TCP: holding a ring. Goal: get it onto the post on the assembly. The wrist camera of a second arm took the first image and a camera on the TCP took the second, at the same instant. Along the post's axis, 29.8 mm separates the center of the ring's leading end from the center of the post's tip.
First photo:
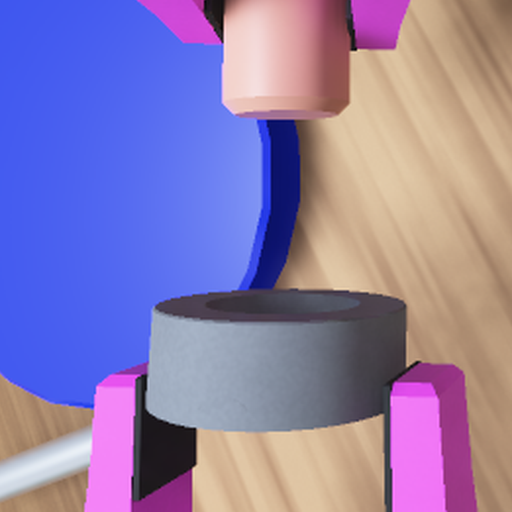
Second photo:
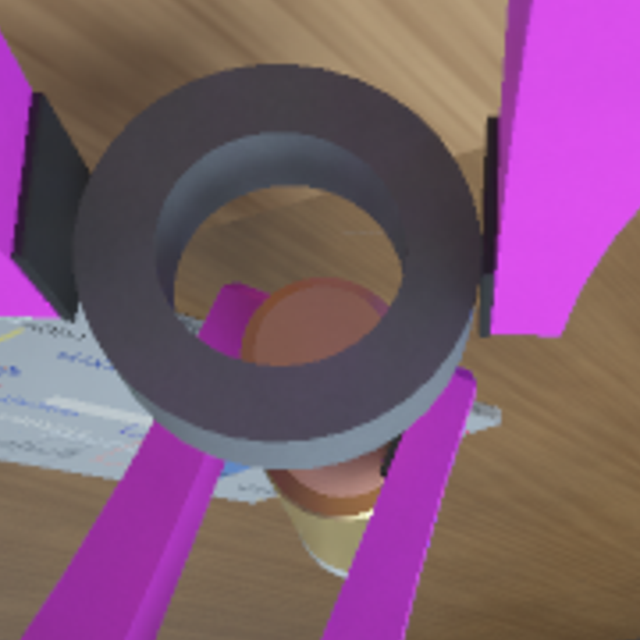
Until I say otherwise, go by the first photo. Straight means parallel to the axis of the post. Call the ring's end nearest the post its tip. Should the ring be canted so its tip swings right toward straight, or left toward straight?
Left

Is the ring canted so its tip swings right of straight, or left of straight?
Right

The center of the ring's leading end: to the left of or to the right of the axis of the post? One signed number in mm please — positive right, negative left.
-0.3

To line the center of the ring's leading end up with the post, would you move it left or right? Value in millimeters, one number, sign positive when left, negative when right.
-0.3

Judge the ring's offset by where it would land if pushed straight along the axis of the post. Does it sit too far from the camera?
No.

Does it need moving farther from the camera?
Yes.

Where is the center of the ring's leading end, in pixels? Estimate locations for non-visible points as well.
[283, 302]

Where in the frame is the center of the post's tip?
[287, 115]

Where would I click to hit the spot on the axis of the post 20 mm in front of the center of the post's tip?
[286, 238]

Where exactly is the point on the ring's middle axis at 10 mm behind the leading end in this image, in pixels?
[280, 369]

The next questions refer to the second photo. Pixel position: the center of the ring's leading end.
[290, 291]

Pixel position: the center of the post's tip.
[322, 349]

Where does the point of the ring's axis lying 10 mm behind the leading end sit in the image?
[284, 259]

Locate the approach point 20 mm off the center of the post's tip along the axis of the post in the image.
[308, 298]

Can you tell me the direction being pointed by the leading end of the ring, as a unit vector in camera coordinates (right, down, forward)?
[-0.15, 0.24, 0.96]

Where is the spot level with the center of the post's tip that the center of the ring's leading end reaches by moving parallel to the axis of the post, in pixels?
[313, 368]

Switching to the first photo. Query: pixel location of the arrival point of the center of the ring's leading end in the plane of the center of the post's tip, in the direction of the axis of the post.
[285, 113]

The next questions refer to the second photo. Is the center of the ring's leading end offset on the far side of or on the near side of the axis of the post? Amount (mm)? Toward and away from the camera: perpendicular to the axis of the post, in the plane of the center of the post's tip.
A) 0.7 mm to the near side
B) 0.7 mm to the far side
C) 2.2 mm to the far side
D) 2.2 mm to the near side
D

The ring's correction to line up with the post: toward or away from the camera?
Away
